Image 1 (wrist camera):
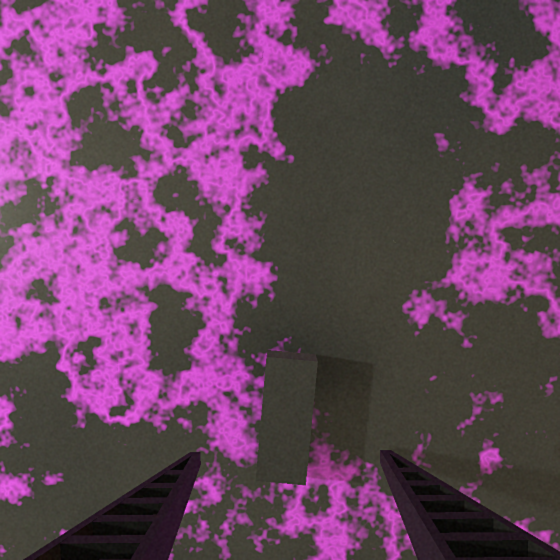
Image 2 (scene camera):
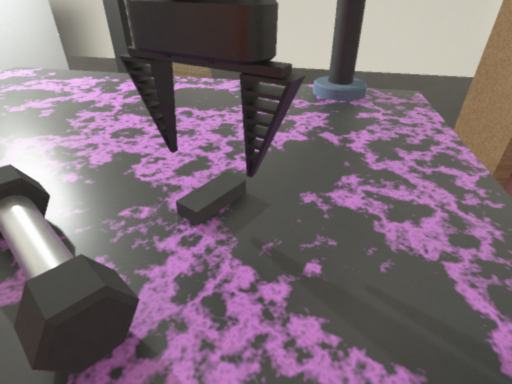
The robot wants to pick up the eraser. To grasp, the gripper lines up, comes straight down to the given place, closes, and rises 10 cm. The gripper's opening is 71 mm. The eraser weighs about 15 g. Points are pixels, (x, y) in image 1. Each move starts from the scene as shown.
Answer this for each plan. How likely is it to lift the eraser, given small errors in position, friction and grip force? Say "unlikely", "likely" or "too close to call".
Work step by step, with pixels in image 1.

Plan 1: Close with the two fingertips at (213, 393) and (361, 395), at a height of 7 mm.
Way in: clear.
The fingers overlap it by 6 mm from their tips.
Width at the pads: 23 mm
Once gripped, the pads press on it head-on.
Weight: about 15 g
Center of mass: (286, 415), 11 mm horizontally from the middle of where it's gripped
The pads can hold that.
Answer: likely

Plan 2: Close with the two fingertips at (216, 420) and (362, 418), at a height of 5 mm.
Way in: clear.
The fingers overlap it by 8 mm from their tips.
Width at the pads: 24 mm
Once gripped, the pads press on it about 5° from head-on.
Weight: about 15 g
Center of mass: (286, 415), 2 mm horizontally from the middle of where it's gripped
The pads can hold that.
Answer: likely

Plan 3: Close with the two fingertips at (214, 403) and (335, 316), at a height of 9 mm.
Way in: clear.
The fingers overlap it by 4 mm from their tips.
They meet a corner or a slope.
That's too steep for friction to hold.
Answer: unlikely

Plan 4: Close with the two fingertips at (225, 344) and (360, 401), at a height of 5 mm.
Way in: clear.
The fingers overlap it by 8 mm from their tips.
Width at the pads: 26 mm
Once gripped, the pads press on it about 15° from head-on.
Weight: about 15 g
Center of mass: (286, 415), 22 mm horizontally from the middle of where it's gripped
The pads can hold that.
Answer: likely

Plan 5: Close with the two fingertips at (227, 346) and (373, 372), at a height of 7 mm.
Way in: clear.
The fingers overlap it by 6 mm from their tips.
Width at the pads: 23 mm
Once gripped, the pads press on it head-on.
Weight: about 15 g
Center of mass: (286, 415), 29 mm horizontally from the middle of where it's gripped
The pads can hold that.
Answer: likely

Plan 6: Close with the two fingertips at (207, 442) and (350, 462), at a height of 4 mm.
Way in: clear.
The fingers overlap it by 9 mm from their tips.
Width at the pads: 23 mm
Once gripped, the pads press on it head-on.
Weight: about 15 g
Center of mass: (286, 415), 20 mm horizontally from the middle of where it's gripped
The pads can hold that.
Answer: likely

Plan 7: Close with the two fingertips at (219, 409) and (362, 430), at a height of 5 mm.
Way in: clear.
The fingers overlap it by 8 mm from their tips.
Width at the pads: 23 mm
Once gripped, the pads press on it head-on.
Weight: about 15 g
Center of mass: (286, 415), 3 mm horizontally from the middle of where it's gripped
The pads can hold that.
Answer: likely
